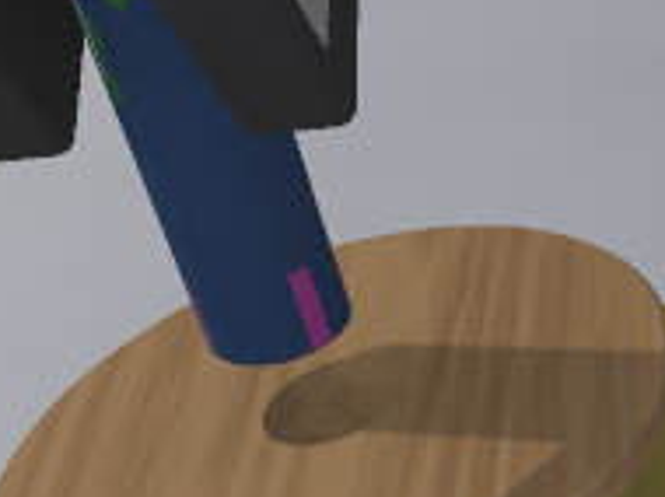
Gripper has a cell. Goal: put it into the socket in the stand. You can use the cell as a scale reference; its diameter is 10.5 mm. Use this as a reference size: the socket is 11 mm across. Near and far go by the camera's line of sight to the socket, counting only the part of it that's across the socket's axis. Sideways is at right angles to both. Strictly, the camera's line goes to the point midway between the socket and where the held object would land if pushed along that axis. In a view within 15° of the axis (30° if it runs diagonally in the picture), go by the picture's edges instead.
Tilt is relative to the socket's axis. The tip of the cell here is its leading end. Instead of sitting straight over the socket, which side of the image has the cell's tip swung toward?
Left
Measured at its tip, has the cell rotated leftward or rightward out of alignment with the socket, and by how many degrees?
Leftward, 5°
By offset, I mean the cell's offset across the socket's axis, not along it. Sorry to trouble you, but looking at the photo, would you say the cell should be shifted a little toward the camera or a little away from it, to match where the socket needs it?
toward
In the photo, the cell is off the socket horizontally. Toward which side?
The left side
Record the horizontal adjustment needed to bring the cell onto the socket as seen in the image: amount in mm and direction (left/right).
1.3 mm right
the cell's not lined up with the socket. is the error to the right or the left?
to the left
